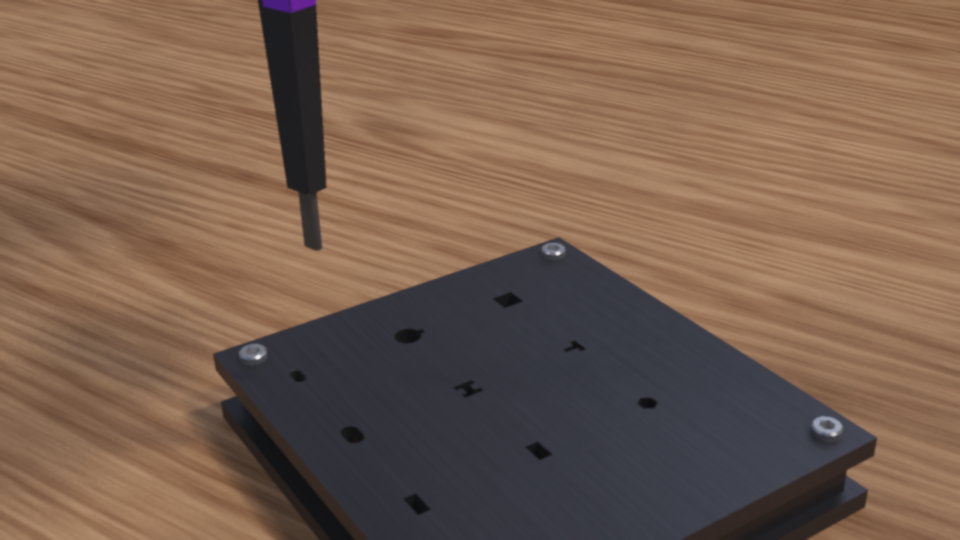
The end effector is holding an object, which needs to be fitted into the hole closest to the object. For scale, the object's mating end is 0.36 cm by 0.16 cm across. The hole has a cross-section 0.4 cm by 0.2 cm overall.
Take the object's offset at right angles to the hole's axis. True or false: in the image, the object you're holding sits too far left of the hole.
False

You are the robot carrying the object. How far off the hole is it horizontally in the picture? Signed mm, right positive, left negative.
+5 mm

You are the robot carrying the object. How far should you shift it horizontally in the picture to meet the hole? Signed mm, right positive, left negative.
-5 mm

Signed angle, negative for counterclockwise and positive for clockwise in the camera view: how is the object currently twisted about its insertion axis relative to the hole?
-18°

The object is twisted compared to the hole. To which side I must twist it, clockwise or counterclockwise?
Clockwise

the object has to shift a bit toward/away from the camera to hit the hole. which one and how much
away, 3 mm

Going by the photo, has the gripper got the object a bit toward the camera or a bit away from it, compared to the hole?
A bit toward the camera, 3 mm.

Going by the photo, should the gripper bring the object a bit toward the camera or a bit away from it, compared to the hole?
A bit away from the camera, 3 mm.
